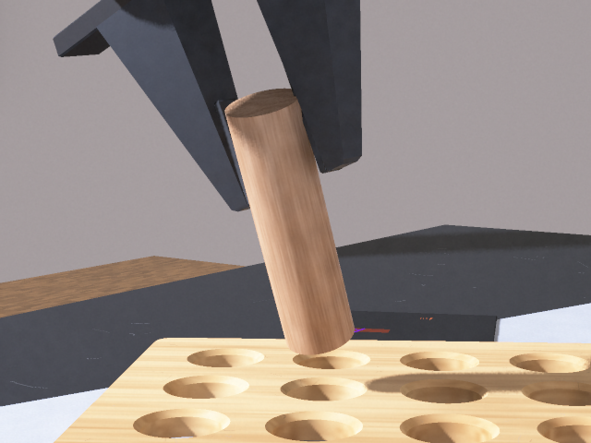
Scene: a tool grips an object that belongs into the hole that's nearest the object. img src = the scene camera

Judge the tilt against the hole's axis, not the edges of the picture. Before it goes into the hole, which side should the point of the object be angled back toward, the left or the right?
It should be angled back toward the left.
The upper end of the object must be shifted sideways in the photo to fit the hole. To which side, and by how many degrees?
Right, 12°
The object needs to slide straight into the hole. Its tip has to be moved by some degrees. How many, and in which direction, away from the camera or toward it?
18 degrees, toward the camera.
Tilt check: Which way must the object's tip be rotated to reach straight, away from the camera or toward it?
The tip must be rotated 18° toward the camera.
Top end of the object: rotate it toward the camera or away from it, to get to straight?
Away
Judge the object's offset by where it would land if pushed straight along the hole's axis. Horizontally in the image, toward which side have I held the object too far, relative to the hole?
The left.
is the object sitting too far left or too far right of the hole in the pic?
too far left
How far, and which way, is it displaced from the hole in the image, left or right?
0.7 mm left
